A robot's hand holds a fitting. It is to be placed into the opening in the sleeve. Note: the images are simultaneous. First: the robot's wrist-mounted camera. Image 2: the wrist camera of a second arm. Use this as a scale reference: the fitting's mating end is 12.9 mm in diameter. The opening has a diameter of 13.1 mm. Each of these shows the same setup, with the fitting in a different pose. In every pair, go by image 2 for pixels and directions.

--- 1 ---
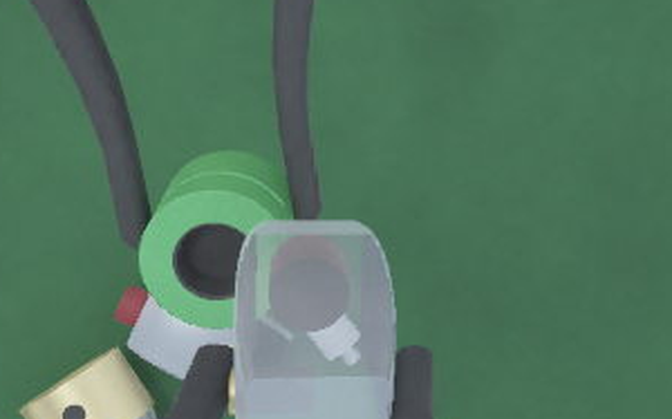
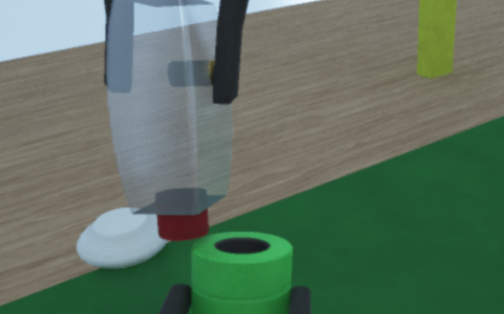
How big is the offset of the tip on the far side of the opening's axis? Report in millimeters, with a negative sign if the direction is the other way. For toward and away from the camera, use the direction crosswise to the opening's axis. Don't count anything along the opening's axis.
5.2

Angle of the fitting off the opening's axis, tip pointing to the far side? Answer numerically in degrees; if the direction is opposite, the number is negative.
-2

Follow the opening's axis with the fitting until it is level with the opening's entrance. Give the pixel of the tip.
(183, 239)

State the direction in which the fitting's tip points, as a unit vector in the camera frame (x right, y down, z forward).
[0.03, 0.98, 0.18]

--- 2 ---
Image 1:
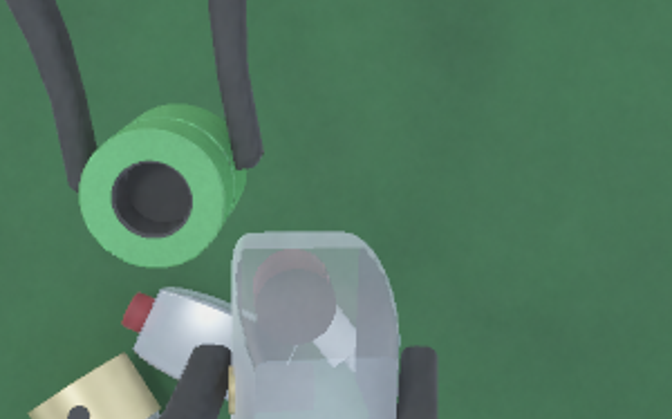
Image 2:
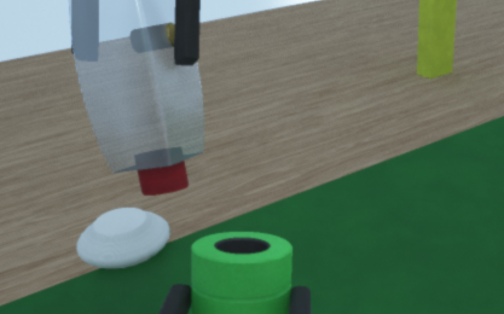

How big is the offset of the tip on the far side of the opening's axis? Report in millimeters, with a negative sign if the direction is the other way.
19.5

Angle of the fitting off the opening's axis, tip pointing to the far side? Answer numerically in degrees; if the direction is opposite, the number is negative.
-4

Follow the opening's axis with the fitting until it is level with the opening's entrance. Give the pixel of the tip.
(166, 225)

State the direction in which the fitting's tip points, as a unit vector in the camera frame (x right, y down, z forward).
[0.15, 0.97, 0.17]

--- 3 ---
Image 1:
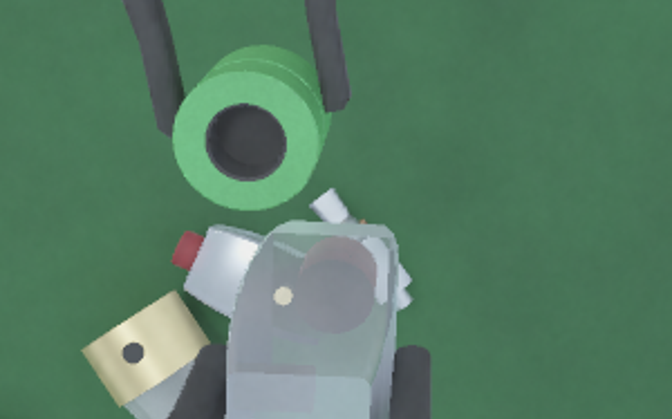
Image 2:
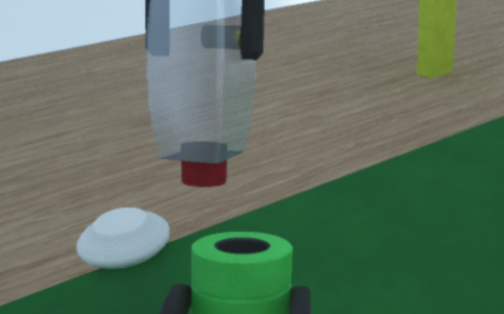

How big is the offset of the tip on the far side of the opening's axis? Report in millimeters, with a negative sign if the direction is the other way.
23.2

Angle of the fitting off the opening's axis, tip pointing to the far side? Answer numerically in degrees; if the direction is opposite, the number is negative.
0

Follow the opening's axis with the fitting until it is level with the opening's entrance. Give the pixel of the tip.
(203, 221)

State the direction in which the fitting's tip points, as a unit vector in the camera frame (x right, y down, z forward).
[-0.04, 0.98, 0.19]
